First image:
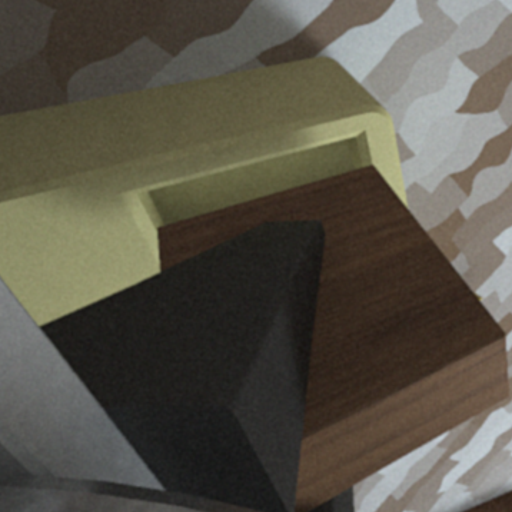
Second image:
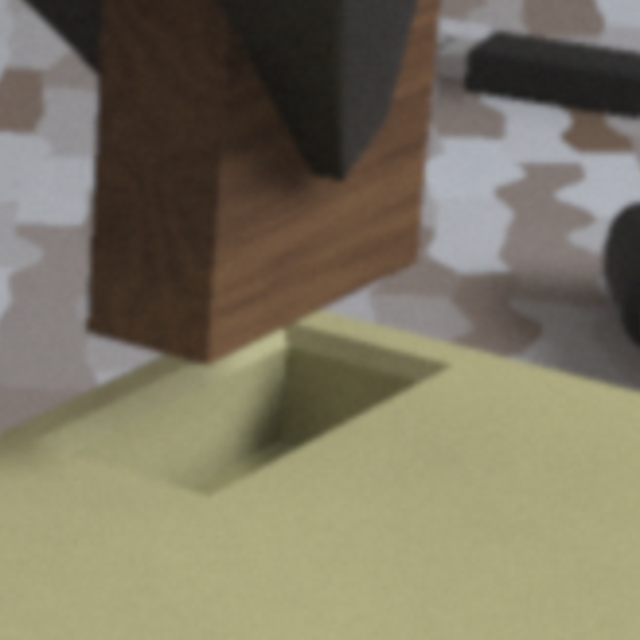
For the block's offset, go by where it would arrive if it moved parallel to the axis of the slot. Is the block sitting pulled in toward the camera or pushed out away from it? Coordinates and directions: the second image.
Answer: Pushed out away from the camera, 1.2 mm.
